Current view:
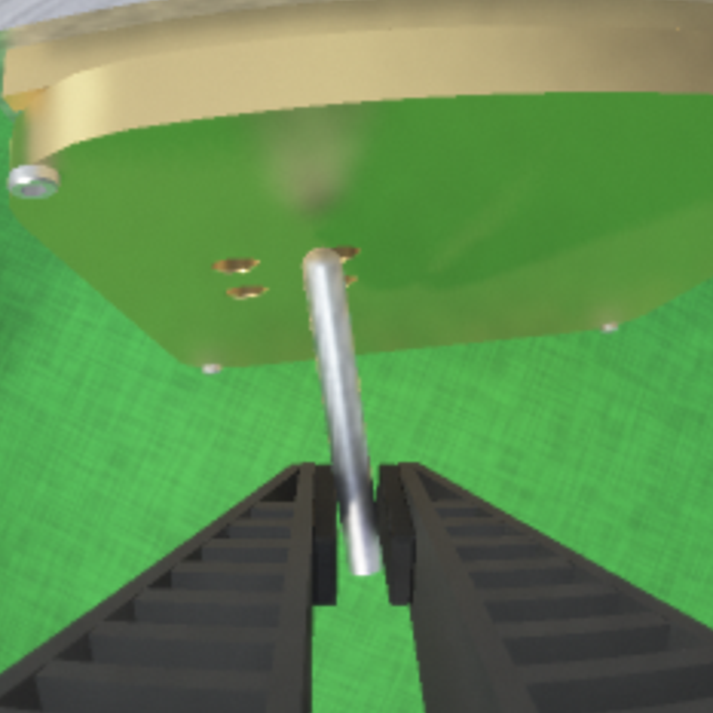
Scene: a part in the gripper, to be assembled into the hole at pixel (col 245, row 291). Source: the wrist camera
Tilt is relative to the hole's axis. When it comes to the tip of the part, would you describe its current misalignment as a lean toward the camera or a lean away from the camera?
Toward
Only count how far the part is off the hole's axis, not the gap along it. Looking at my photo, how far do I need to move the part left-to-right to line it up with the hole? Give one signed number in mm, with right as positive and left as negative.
-10 mm
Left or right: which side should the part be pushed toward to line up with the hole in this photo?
left
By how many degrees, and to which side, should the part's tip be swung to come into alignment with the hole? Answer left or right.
3.2 degrees, right
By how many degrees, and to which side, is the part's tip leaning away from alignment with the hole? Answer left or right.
3.2 degrees, left
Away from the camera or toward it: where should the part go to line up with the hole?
Away from it
